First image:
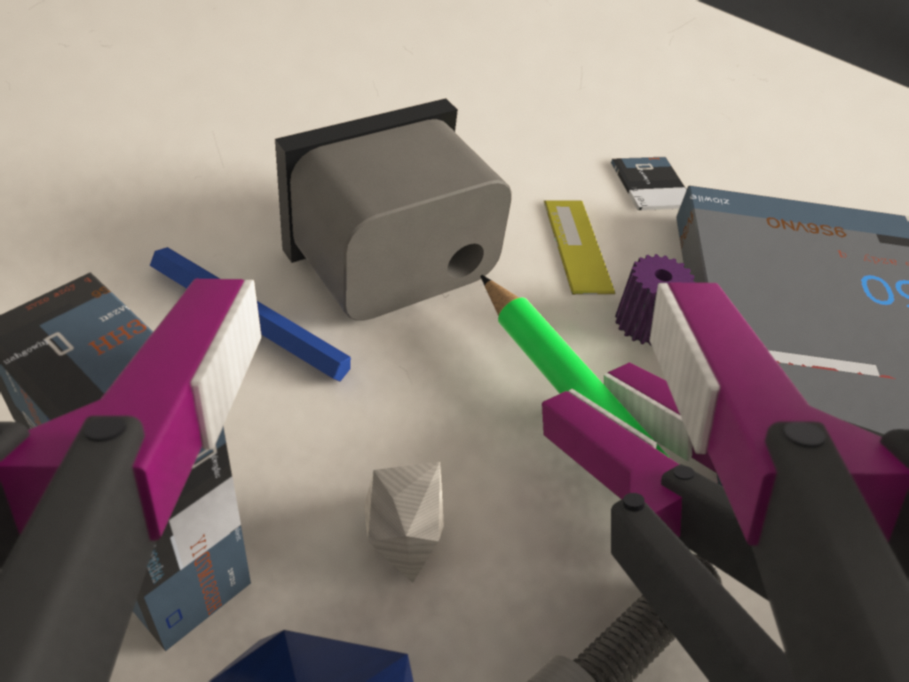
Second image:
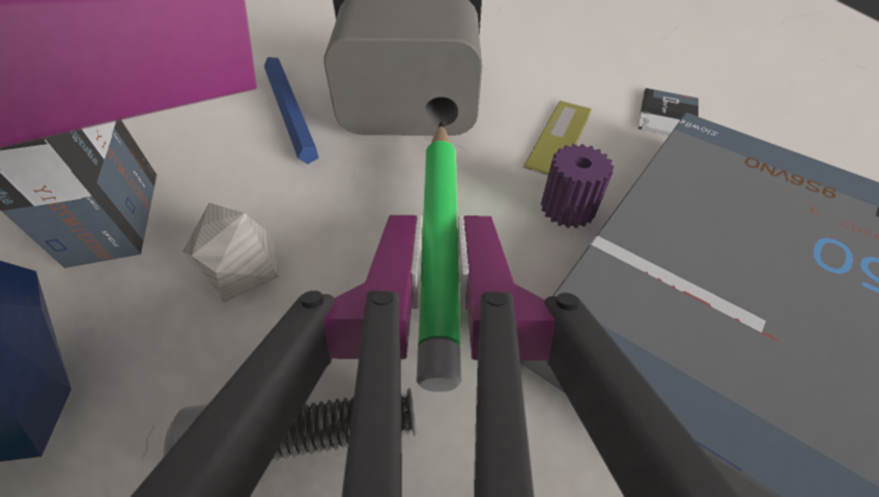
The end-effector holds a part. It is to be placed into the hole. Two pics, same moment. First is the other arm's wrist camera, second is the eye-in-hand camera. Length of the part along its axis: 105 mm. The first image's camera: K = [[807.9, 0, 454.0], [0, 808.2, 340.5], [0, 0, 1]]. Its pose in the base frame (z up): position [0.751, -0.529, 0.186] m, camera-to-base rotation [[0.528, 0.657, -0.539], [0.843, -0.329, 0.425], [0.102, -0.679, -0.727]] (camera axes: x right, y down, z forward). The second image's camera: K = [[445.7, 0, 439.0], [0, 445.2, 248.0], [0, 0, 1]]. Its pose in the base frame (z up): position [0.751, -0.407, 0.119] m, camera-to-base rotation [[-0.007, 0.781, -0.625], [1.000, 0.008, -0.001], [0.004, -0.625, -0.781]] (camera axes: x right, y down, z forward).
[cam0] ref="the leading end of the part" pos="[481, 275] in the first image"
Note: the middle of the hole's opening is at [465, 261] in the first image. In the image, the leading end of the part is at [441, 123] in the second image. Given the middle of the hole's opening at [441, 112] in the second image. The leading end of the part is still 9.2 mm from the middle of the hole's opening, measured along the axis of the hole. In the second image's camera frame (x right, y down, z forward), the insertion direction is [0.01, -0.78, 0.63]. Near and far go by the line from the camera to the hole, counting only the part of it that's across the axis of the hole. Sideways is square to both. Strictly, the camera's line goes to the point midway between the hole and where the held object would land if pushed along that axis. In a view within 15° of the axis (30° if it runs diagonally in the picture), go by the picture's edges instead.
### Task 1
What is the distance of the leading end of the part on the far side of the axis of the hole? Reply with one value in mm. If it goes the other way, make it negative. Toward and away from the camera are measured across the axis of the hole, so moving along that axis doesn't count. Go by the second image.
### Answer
-1.2
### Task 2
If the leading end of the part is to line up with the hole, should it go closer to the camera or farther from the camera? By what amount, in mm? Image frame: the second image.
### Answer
1.2 mm farther
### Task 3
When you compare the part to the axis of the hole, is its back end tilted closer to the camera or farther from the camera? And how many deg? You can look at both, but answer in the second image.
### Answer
0°
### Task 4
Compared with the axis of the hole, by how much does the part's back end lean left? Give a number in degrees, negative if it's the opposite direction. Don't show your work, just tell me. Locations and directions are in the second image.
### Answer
0
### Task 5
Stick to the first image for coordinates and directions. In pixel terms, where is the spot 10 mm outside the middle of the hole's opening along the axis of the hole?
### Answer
[482, 280]
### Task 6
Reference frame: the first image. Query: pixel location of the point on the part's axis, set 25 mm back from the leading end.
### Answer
[527, 327]
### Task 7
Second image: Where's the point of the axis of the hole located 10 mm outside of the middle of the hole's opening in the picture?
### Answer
[441, 127]
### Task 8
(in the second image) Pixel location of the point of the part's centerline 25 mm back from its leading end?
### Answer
[440, 166]
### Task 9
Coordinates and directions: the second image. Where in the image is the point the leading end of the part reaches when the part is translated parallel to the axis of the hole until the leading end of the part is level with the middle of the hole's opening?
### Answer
[441, 109]
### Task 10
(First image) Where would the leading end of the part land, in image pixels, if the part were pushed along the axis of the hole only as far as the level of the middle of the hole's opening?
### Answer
[466, 258]
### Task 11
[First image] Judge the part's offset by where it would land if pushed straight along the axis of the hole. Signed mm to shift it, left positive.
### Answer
0.6 mm
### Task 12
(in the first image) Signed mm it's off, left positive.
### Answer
-0.6 mm
